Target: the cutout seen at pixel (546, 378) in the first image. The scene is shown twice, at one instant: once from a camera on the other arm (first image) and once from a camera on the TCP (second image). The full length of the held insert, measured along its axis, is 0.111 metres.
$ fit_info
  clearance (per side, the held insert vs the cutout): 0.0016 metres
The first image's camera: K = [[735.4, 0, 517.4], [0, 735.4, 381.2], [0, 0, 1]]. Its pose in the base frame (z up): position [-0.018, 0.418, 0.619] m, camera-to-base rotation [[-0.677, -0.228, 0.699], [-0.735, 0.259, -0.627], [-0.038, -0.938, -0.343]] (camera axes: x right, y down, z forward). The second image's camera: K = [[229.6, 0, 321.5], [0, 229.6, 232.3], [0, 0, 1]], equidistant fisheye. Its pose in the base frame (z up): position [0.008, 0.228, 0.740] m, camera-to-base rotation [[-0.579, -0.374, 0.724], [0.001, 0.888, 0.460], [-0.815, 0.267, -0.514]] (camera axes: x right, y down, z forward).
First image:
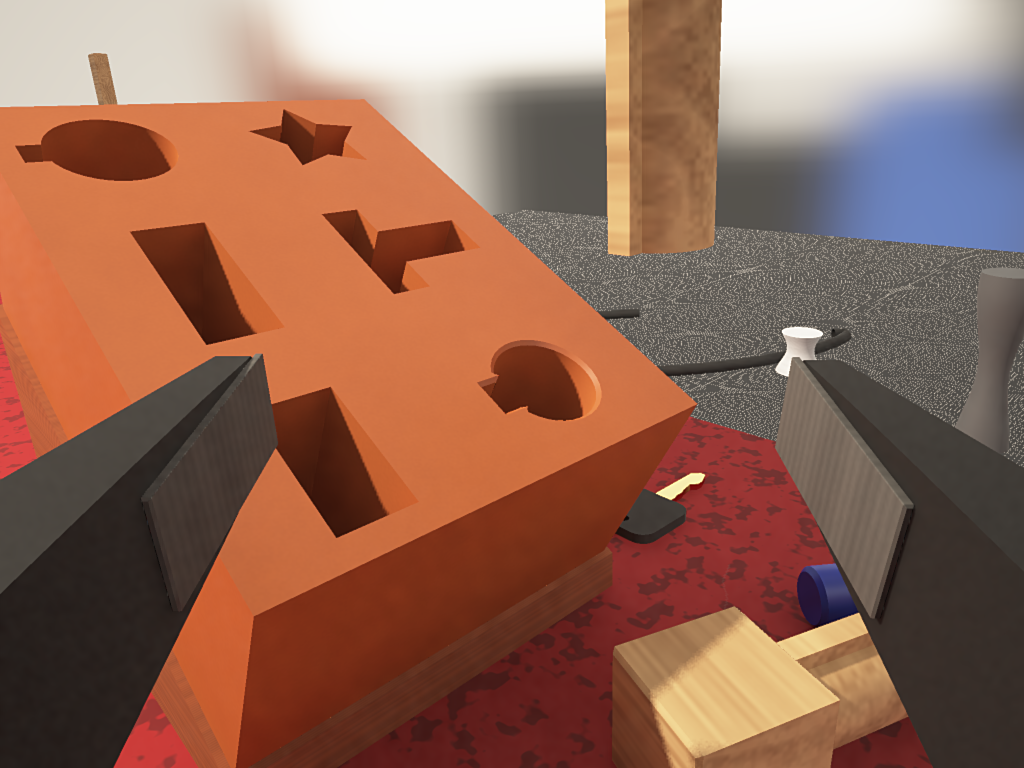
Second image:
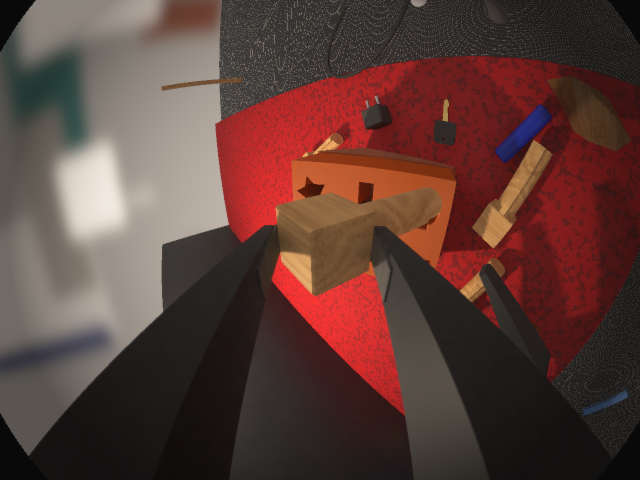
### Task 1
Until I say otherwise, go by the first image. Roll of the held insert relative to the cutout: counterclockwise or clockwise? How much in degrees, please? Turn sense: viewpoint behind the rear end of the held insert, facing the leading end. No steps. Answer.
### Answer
0°
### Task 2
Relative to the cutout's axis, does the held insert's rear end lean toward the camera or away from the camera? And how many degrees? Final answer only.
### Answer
Away, 16°
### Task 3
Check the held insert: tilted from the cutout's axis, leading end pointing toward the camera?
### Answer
Yes
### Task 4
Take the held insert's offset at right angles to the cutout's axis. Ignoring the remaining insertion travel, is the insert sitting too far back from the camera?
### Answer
Yes.
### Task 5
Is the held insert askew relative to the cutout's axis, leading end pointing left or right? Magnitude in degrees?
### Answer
Right, 25°
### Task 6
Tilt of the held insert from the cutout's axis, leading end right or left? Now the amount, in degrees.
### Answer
Right, 25°
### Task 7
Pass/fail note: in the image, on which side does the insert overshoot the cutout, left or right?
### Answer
Right
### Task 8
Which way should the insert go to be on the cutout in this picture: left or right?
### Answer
left
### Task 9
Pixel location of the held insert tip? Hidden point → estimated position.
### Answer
[662, 244]
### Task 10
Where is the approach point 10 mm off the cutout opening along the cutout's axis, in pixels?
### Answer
[560, 347]
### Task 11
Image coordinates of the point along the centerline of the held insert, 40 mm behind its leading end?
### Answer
[664, 53]
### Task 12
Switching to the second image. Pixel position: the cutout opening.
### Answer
[425, 212]
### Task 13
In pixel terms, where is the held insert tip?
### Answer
[428, 202]
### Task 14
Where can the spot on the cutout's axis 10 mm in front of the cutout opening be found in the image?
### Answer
[424, 216]
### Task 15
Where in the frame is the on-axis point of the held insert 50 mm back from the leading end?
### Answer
[385, 217]
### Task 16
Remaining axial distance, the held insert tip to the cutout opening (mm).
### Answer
35.7 mm
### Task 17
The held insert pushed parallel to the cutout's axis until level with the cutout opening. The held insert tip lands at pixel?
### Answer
[429, 190]
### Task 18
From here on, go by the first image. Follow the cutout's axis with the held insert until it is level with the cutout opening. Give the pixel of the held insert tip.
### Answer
[605, 359]
